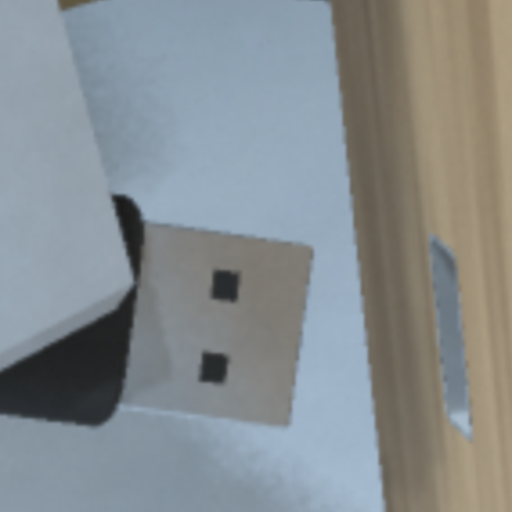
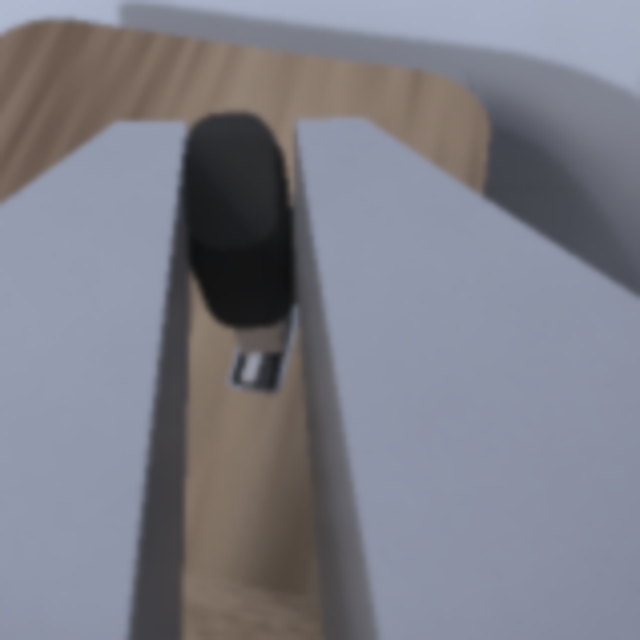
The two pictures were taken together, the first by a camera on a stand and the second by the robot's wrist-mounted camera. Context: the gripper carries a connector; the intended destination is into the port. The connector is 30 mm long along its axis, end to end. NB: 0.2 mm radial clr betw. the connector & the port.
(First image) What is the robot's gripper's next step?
Tilt the connector's back end 18° down in the image and 7° away from the camera, pivoting on its tip. Turn it 14° clockwise, as seen from its back end. Shift the connector 2.1 mm down in the image and 0.7 mm away from the camera. Then slide it straight in.

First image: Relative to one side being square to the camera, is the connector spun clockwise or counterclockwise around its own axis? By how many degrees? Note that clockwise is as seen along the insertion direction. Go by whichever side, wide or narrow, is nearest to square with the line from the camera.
Counterclockwise, 1°
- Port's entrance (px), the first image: [451, 337]
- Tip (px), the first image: [291, 337]
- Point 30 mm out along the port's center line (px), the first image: [9, 426]
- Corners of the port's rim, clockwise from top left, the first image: [430, 237], [454, 256], [471, 437], [448, 415]
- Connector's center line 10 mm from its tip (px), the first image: [145, 316]
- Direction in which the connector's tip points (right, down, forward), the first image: [0.95, 0.10, 0.30]
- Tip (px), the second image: [260, 299]
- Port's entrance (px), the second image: [265, 343]
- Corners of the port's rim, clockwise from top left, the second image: [255, 297], [298, 304], [275, 392], [229, 384]
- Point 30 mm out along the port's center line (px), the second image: [265, 153]
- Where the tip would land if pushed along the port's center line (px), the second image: [260, 358]
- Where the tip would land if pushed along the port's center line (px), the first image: [448, 306]

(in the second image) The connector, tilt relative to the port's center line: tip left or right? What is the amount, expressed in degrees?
Right, 5°

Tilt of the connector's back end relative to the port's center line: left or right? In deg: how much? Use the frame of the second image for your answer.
Left, 5°
